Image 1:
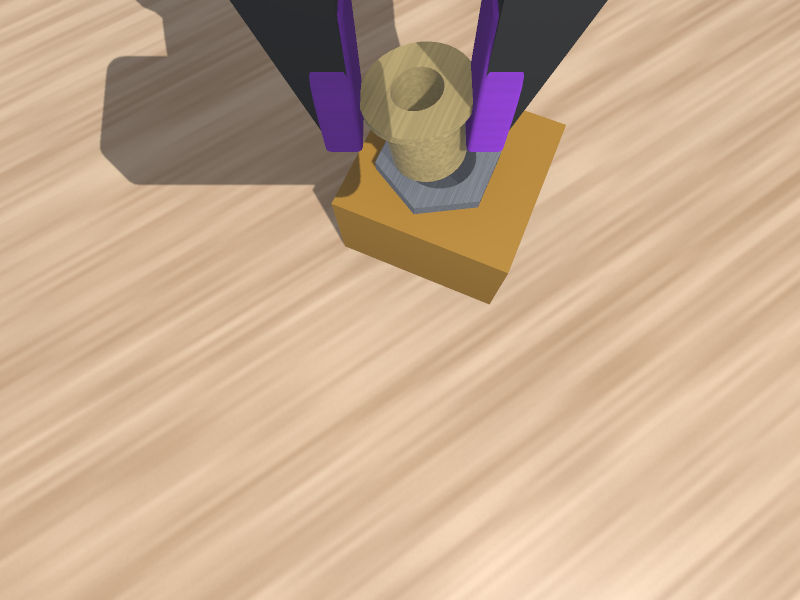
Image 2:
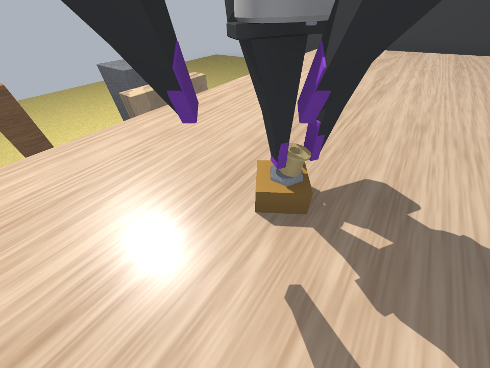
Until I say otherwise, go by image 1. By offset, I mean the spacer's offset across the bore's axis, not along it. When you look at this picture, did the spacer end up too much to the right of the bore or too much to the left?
left
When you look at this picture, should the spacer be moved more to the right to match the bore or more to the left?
right
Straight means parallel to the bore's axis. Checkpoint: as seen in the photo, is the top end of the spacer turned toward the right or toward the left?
left
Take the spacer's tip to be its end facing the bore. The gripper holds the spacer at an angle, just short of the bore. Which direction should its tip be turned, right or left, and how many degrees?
Left, 9.7 degrees
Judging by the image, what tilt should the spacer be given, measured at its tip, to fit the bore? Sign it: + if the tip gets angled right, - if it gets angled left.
-9.7°
